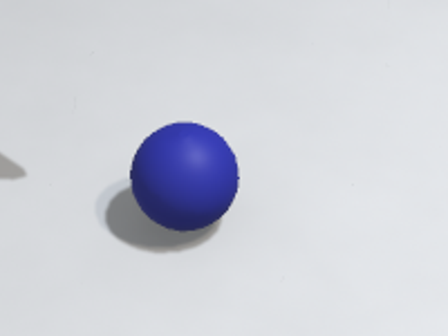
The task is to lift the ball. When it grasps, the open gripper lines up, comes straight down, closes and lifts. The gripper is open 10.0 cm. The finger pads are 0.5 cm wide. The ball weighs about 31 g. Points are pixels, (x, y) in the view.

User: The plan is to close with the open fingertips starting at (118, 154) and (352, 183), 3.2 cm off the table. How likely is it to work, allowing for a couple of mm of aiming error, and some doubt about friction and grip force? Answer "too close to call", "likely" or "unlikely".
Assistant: too close to call
